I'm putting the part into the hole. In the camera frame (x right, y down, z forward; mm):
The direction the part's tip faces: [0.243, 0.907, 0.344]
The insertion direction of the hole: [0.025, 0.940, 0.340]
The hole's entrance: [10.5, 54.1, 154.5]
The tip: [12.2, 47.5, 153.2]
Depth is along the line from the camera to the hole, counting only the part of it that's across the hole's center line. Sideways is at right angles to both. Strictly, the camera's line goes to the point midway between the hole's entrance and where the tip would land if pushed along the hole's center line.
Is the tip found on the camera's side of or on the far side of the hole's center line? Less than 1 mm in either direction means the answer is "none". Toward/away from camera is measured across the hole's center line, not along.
far side
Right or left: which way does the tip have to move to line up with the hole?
left
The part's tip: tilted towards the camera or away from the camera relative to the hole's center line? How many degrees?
away, 2°
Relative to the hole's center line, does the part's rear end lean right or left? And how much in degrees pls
left, 13°
